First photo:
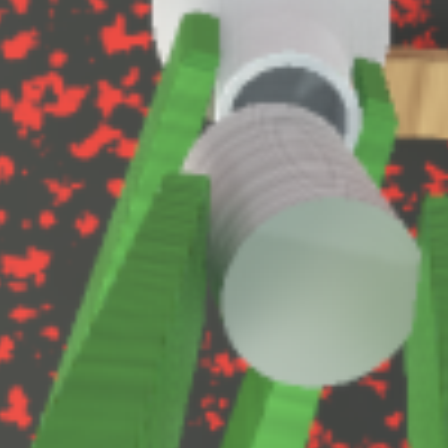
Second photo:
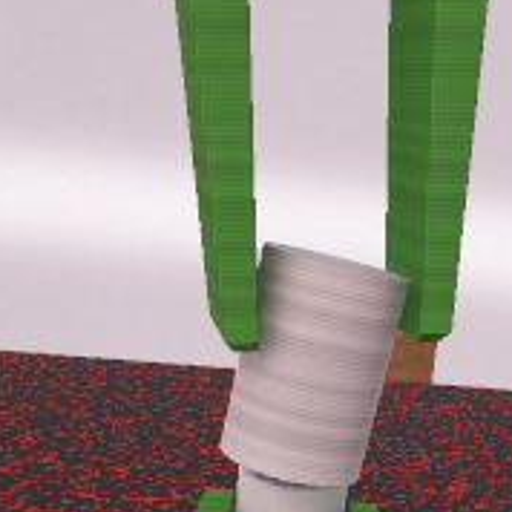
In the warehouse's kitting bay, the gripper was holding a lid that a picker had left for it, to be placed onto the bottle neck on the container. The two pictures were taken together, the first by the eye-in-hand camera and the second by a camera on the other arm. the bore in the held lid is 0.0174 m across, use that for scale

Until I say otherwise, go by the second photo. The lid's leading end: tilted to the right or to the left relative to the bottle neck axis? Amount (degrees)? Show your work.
Leading end at (289, 462)
20 mm back along its center line: (322, 325)
If it were straight, that would be at (301, 323)
The difference has a component of 21.1 px to the right
At about 7.33 px/mm, that's 21.1 / 7.33 = 2.9 mm
Its tail end leans asin(2.9 / 20) = 8° that way, so its leading end points to the left
Answer: 8 degrees left
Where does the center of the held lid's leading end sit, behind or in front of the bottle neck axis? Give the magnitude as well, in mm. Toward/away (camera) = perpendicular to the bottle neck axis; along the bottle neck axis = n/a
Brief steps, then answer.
The second photo: leading end at (289, 462), bottle neck at (293, 469)
The first photo: leading end at (267, 187), bottle neck at (288, 122)
Let g be the gap along the axis, d the offset away from the second photo's camera, and s the offset to the right in the second photo
s ≈ -0.7 mm
In the second photo it looks 1.0 mm out along the axis: 0.94 g + 0.33 d = 1.0
In the first photo it looks 6.9 mm out along the axis: 0.35 g - 0.85 d + 0.39 s = 6.9
Solving: g = 3.5 mm, d = -7.0 mm
Answer: 7.0 mm in front
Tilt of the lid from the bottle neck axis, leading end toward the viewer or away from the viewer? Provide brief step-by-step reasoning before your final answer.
If it were straight, the lid would be seen about 71° from end-on
It's seen about 75° from end-on
Its tail end leans 75 - 71 = 4° away from the viewer, so its leading end points toward the viewer
Answer: toward
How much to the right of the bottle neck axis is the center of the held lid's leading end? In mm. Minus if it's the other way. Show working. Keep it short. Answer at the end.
Leading end at (289, 462), bottle neck at (293, 469)
Gap along the axis ≈ 3.5 mm
Pushed straight on, it lands at (287, 485)
Its miss has a component of 4.5 px to the left
Scale that way ≈ 6.75 px/mm
Offset = 4.5 / 6.75 = 0.7 mm
Answer: -0.7
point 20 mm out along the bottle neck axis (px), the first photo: (298, 190)
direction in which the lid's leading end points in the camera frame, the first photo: [-0.29, -0.40, 0.87]
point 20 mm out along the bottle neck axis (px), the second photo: (304, 339)
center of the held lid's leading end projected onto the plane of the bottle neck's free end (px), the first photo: (266, 175)
